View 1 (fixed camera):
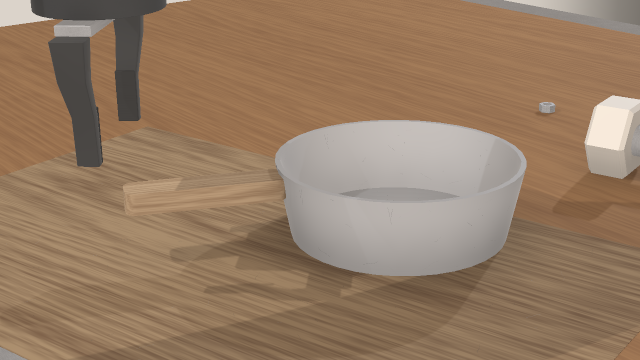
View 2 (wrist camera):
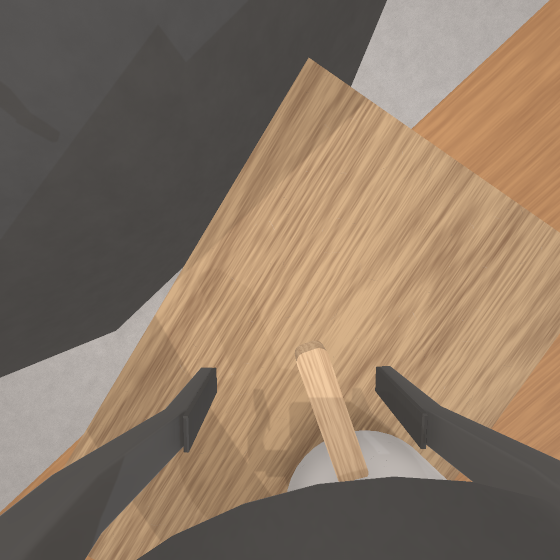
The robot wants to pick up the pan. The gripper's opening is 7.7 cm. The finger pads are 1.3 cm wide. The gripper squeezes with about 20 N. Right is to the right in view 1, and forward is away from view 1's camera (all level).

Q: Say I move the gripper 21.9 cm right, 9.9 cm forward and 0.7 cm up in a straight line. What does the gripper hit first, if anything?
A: Nothing
